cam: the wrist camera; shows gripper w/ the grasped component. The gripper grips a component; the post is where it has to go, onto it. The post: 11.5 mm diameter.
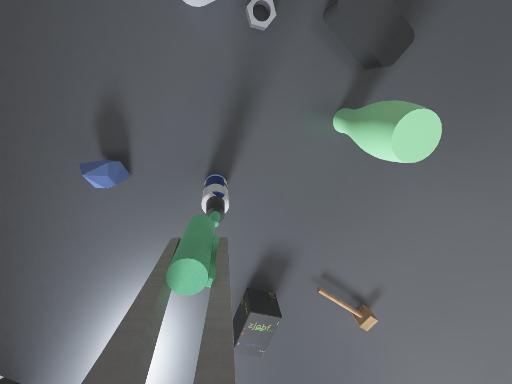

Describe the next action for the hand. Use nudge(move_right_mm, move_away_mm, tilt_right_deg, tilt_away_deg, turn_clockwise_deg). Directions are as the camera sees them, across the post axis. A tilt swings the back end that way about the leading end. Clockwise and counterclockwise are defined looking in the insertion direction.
nudge(7.0, -1.3, 3, 7, 0)
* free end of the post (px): [215, 224]
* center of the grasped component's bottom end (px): [201, 226]
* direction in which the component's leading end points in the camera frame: [-0.10, -0.22, 0.97]
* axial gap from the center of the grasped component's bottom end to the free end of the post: 1 mm
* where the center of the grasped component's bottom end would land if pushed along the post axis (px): [201, 225]
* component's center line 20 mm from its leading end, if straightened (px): [199, 247]
